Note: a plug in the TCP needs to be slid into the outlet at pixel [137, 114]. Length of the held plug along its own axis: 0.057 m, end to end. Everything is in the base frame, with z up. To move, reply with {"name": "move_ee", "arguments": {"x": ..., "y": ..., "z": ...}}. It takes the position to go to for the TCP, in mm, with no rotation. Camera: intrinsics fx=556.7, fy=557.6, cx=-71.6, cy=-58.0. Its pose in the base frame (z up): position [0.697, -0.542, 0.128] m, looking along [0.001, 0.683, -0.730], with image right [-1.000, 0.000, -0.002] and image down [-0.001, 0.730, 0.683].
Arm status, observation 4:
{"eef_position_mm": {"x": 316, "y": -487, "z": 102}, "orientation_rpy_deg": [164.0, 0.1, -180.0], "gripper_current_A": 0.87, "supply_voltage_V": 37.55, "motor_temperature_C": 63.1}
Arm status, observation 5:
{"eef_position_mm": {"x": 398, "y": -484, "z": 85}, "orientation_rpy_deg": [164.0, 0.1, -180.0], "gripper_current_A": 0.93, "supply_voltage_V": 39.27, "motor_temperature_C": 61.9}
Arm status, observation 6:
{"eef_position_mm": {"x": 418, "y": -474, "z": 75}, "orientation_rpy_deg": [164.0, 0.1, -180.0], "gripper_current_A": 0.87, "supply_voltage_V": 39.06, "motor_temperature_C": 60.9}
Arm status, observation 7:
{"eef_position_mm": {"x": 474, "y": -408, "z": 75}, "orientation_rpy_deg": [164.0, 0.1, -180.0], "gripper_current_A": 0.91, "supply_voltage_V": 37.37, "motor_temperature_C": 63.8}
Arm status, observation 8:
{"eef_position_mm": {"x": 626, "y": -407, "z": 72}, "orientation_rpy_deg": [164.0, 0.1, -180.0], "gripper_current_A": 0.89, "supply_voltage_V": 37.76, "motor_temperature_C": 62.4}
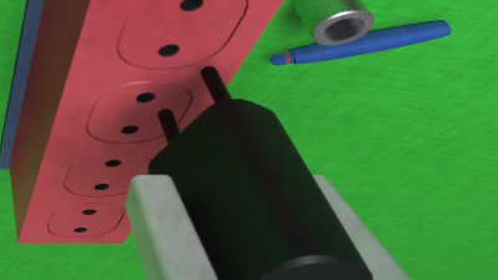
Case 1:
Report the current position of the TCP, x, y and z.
{"x": 626, "y": -407, "z": 72}
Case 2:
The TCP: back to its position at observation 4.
{"name": "move_ee", "arguments": {"x": 316, "y": -487, "z": 102}}
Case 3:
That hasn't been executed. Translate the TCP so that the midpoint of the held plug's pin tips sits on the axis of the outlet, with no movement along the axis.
{"name": "move_ee", "arguments": {"x": 635, "y": -390, "z": 72}}
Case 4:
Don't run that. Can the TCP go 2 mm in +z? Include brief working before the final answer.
Now at {"x": 626, "y": -407, "z": 72}
Move by {"x": 0, "y": 0, "z": 2}
x: 626 + 0 = 626
y: -407 + 0 = -407
z: 72 + 2 = 74
Answer: {"name": "move_ee", "arguments": {"x": 626, "y": -407, "z": 74}}
